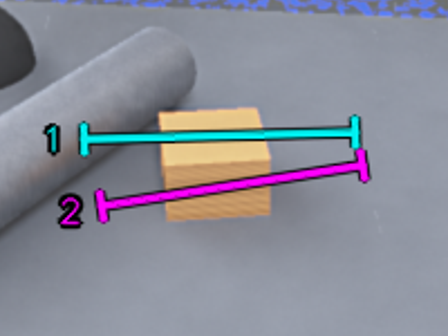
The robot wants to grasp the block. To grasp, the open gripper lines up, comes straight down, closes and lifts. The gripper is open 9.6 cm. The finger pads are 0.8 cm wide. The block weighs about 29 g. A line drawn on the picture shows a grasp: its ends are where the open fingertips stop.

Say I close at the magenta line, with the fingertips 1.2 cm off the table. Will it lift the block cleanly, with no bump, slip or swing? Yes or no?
Yes
